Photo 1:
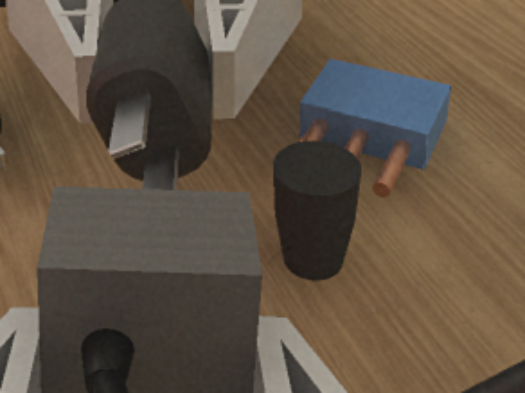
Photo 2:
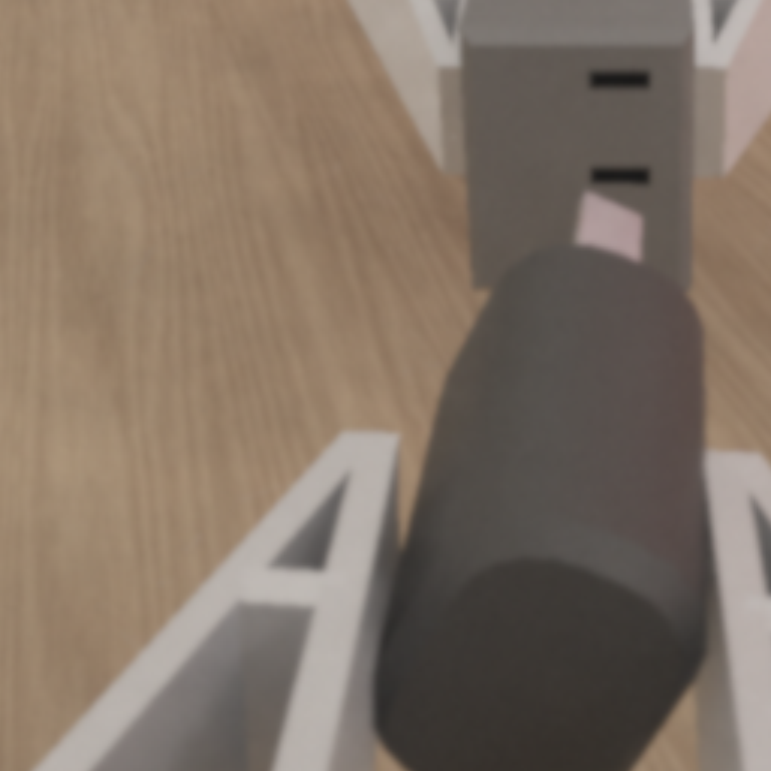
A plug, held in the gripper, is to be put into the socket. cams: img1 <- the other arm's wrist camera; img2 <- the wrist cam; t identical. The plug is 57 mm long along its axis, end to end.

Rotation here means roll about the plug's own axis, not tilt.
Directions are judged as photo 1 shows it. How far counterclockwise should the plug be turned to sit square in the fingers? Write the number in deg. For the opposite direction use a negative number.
-23
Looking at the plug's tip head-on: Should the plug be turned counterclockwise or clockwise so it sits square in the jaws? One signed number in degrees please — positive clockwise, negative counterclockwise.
23
